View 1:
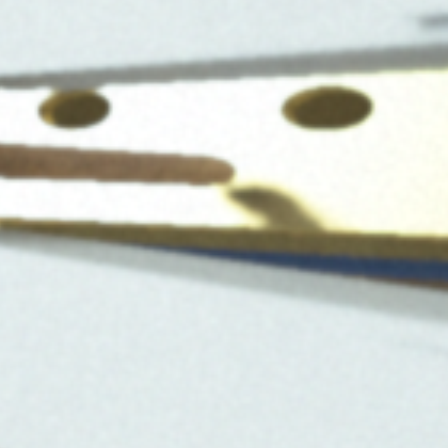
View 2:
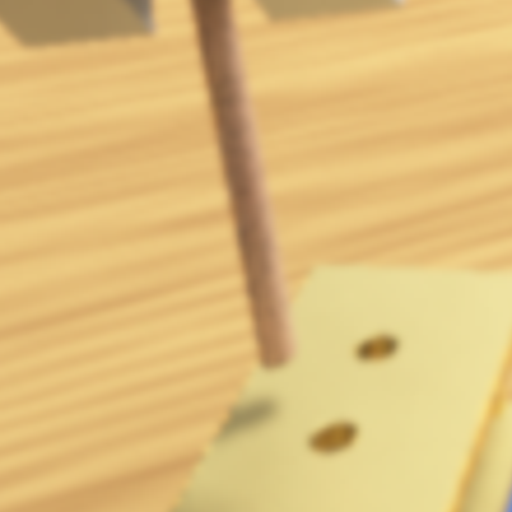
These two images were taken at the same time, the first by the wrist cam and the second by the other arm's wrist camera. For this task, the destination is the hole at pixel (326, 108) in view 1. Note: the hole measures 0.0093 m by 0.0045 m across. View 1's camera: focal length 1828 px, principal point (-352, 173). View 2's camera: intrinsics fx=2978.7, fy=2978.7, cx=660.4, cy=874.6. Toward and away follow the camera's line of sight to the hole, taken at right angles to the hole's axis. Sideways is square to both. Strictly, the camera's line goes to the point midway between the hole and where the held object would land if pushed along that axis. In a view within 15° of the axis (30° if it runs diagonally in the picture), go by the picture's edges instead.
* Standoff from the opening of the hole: 4.7 mm
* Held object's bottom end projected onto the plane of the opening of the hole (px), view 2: (281, 399)
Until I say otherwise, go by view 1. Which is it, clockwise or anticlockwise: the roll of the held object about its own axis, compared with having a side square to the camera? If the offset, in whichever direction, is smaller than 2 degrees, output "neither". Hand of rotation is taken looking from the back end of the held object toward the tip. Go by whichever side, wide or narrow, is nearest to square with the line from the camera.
neither
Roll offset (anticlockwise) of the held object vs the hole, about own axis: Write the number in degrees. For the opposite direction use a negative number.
-1
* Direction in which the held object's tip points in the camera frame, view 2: [0.13, 0.88, 0.46]
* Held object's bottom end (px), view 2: (279, 356)
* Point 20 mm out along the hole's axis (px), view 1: (228, 64)
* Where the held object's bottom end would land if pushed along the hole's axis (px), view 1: (221, 178)
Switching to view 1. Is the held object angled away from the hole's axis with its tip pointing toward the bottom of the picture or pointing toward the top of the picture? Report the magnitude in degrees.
Up, 8 degrees
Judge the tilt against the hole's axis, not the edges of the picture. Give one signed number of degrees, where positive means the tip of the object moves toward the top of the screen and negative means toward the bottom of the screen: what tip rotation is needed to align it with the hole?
-8
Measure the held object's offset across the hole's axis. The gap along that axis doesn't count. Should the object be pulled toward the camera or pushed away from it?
pulled
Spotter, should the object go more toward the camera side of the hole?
Yes
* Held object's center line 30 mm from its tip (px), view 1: (26, 162)
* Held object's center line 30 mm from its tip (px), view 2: (223, 65)
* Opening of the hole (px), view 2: (333, 436)
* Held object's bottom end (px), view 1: (199, 170)
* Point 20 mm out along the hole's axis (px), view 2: (326, 242)
